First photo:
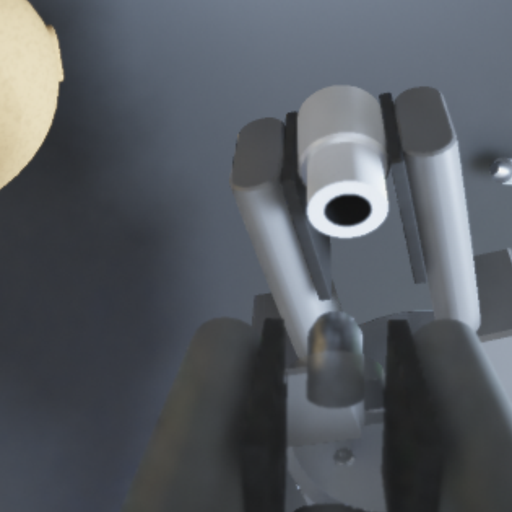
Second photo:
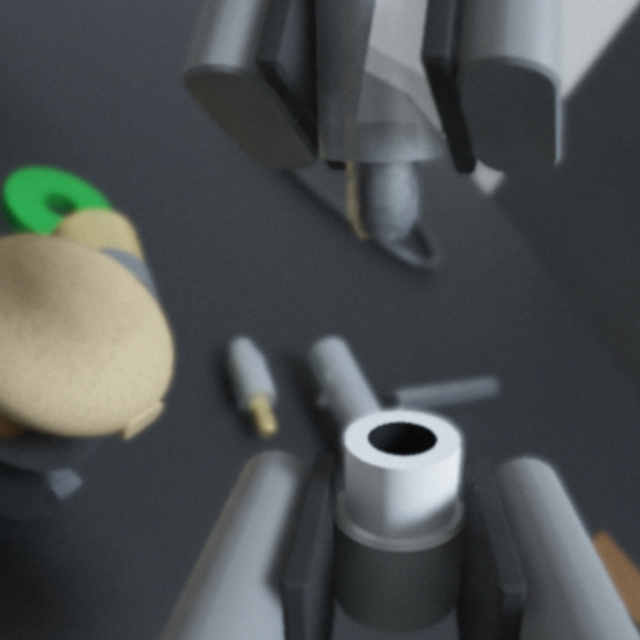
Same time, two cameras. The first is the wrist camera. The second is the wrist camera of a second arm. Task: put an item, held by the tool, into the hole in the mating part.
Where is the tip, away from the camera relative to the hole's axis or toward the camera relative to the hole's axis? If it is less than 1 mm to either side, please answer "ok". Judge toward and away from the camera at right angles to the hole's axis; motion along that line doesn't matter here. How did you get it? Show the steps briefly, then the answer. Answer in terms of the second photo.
The second photo: tip at (382, 234), hole at (402, 438)
The first photo: tip at (334, 321), hole at (348, 210)
Let g be the gap along the axis, d the offset away from the second photo's camera, and s the offset to the right in the second photo
s ≈ -2.8 mm
In the second photo it looks 20.9 mm out along the axis: 0.86 g + 0.51 d + 0.01 s = 20.9
In the first photo it looks 15.1 mm out along the axis: 0.72 g - 0.68 d - 0.09 s = 15.1
Solving: g = 22.9 mm, d = 2.4 mm
Final answer: Away

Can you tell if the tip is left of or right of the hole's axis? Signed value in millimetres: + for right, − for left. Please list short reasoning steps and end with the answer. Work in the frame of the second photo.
Tip at (382, 234), hole at (402, 438)
Gap along the axis ≈ 22.8 mm
Pushed straight in, it lands at (378, 426)
Its miss has a component of 24.9 px left
Scale that way ≈ 8.77 px/mm
Offset = 24.9 / 8.77 = 2.8 mm
Final answer: -2.8

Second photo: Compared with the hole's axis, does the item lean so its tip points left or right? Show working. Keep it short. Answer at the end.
Tip at (382, 234)
20 mm back along its center line: (379, 41)
If it were straight, that would be at (389, 41)
The difference has a component of 9.5 px left
At about 9.95 px/mm, that's 9.5 / 9.95 = 1.0 mm
Its tail end leans asin(1.0 / 20) = 3° that way, so its tip points right
Final answer: Right
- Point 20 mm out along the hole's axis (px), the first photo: (356, 311)
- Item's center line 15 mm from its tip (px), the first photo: (335, 420)
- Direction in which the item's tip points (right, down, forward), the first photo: [-0.03, -0.64, 0.77]
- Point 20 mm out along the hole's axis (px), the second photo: (409, 268)
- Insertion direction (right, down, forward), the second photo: [-0.04, 0.97, 0.25]
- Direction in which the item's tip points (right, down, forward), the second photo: [0.01, 0.97, 0.26]
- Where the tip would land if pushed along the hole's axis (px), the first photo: (327, 203)

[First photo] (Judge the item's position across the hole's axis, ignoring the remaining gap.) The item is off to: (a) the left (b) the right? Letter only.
a

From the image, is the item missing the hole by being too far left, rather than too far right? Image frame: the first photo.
Yes
